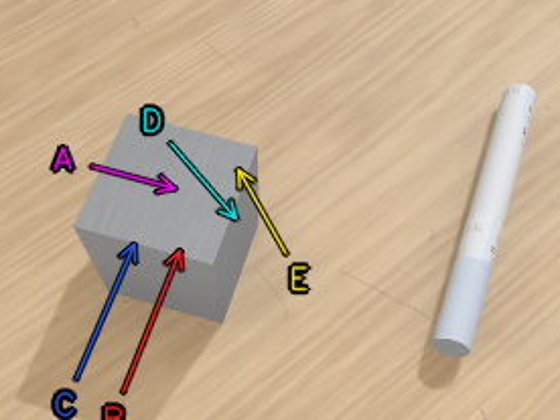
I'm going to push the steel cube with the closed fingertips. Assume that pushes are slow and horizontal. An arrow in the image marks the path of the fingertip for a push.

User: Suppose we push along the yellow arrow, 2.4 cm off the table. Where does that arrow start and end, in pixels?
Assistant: From (286, 253) to (238, 170)

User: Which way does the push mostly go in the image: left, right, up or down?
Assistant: up

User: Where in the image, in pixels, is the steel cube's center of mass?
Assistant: (177, 224)

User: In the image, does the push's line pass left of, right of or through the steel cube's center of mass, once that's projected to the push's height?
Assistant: Right of it

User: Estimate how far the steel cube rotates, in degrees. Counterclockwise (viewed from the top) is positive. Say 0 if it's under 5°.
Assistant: 30
